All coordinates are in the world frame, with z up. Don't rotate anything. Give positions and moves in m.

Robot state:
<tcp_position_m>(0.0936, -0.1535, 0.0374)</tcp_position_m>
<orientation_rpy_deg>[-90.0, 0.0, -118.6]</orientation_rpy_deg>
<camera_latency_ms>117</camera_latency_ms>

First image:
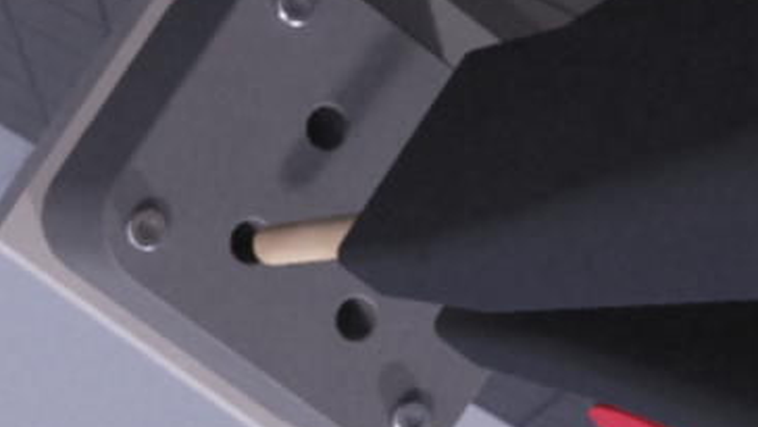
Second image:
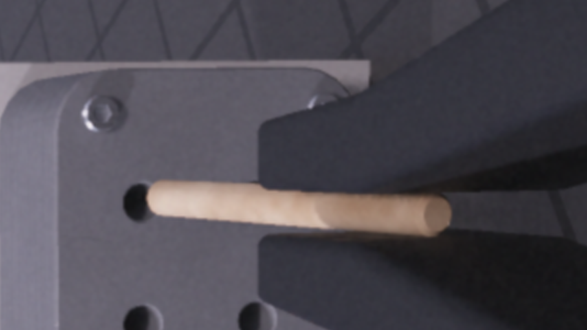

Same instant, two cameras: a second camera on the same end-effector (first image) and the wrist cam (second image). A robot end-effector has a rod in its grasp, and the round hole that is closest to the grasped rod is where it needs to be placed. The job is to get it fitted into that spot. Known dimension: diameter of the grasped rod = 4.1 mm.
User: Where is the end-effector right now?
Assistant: (0.0936, -0.1535, 0.0374)
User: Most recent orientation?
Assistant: [-90.0, 0.0, -118.6]
